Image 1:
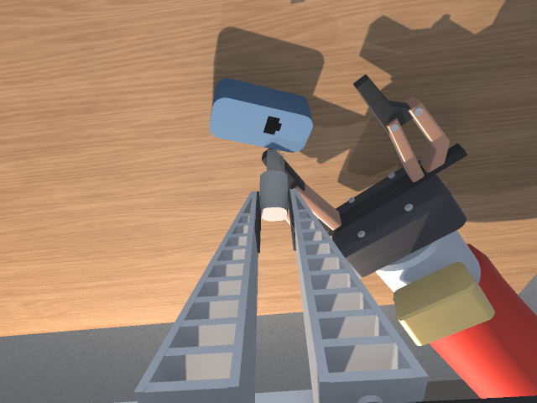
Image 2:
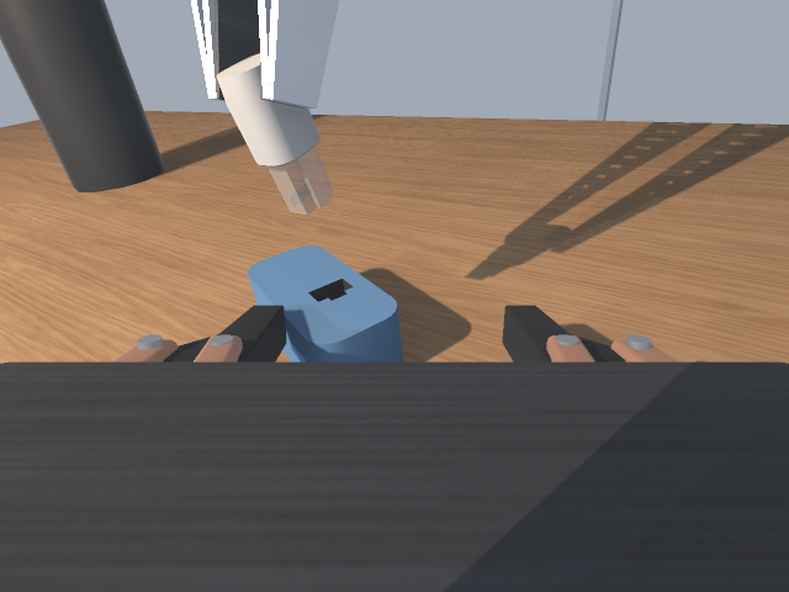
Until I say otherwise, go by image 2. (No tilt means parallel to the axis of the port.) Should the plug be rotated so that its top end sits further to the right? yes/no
yes
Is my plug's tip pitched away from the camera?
Yes.
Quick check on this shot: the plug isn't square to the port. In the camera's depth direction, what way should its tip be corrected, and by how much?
Toward the camera, 6.4°
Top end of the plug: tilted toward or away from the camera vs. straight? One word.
toward
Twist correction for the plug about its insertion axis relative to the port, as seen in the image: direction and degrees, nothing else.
clockwise 19.8°
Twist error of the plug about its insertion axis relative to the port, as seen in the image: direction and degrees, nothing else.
counterclockwise 19.8°
